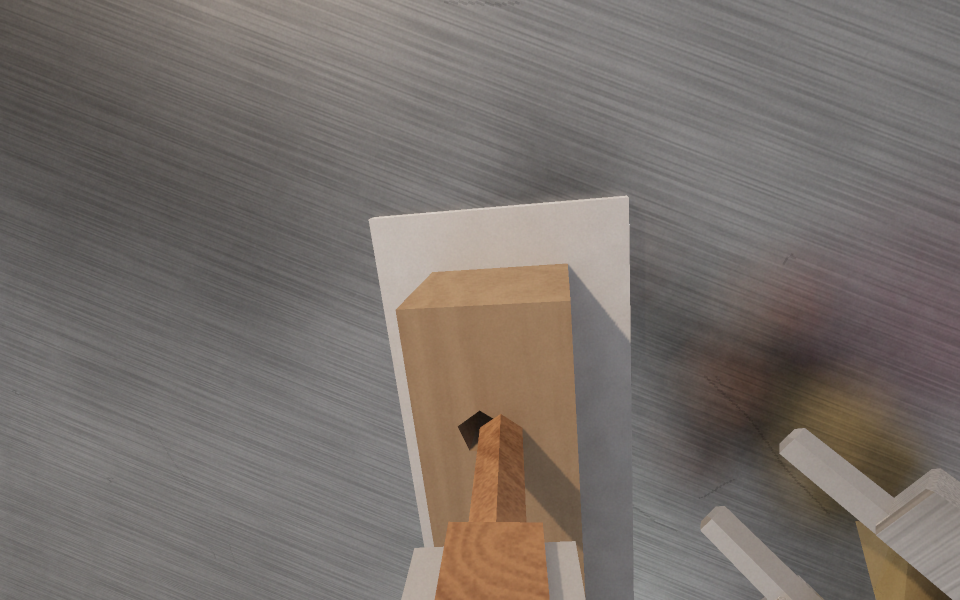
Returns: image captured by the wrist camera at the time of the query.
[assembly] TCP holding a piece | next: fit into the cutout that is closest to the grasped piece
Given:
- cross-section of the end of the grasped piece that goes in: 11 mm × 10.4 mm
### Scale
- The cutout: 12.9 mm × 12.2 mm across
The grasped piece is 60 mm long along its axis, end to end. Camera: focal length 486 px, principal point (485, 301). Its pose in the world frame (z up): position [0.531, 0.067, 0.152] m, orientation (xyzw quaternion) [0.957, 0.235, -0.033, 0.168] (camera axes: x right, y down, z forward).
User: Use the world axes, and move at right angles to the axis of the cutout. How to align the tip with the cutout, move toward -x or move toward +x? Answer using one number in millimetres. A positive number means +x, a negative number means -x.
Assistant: -4

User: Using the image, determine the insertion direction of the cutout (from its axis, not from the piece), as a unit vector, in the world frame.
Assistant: [0.00, 0.00, -1.00]

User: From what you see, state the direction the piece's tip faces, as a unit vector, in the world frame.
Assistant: [-0.06, -0.08, -0.99]

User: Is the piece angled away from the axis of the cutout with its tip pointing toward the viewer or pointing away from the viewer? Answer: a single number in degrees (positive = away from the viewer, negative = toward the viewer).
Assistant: 4

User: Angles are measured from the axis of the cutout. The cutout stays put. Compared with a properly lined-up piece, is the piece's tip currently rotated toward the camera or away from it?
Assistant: The tip is rotated 4° away from the camera.

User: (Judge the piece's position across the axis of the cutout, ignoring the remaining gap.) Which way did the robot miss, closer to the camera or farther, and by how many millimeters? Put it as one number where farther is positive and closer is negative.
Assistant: -2 mm

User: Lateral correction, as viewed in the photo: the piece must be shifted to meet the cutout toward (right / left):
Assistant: Left
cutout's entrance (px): (482, 433)
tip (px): (501, 433)
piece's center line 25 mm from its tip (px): (498, 496)
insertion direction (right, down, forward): [0.14, -0.31, 0.94]
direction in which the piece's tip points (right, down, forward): [0.05, -0.26, 0.96]
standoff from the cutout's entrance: 1 mm
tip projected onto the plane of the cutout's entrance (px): (501, 432)
